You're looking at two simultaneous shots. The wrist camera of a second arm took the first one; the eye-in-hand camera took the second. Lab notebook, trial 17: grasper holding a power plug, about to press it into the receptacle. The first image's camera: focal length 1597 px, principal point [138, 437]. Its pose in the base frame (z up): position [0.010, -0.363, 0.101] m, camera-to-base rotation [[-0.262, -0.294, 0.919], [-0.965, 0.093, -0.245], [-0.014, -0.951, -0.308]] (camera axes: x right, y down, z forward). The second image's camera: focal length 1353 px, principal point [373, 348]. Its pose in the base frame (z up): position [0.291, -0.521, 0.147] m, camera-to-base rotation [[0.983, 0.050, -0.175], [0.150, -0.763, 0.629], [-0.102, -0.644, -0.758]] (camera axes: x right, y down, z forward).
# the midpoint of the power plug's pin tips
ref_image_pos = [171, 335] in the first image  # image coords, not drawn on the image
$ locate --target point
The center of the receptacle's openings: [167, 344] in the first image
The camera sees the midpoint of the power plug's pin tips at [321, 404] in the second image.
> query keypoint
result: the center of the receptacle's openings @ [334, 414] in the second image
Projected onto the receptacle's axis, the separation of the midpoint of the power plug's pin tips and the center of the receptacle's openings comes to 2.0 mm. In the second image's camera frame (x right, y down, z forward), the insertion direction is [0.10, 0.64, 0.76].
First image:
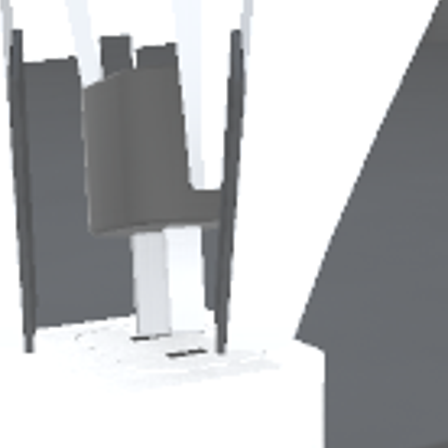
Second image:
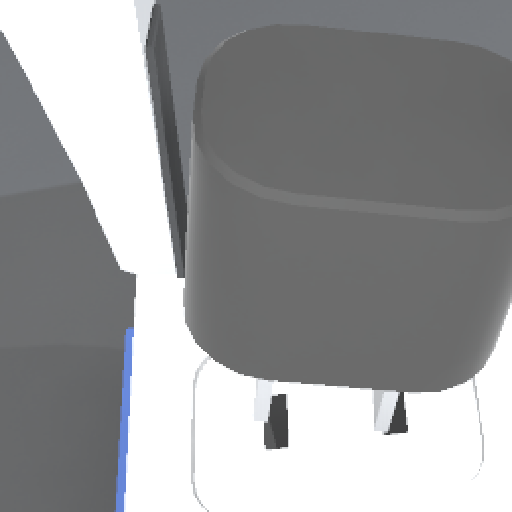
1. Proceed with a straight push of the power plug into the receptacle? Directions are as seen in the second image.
No. Tilt the power plug's top 13 degrees left and 6 degrees to the far side, pivoting on its tip. Roll it 4 degrees counterclockwise, as seen from its top. Move the power plug 1.1 mm right. Then slide it straight in.

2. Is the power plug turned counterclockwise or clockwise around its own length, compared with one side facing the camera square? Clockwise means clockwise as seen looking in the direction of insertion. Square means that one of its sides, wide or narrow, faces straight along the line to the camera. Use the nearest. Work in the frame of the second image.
Counterclockwise
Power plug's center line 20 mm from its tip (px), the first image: [164, 215]
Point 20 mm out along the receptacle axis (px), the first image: [166, 227]
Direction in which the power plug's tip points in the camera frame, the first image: [0.06, 1.00, 0.06]
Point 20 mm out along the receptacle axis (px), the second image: [308, 287]
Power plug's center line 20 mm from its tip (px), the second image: [345, 285]
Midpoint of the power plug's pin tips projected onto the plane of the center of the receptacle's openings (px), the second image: [323, 415]
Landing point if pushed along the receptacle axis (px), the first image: [171, 346]
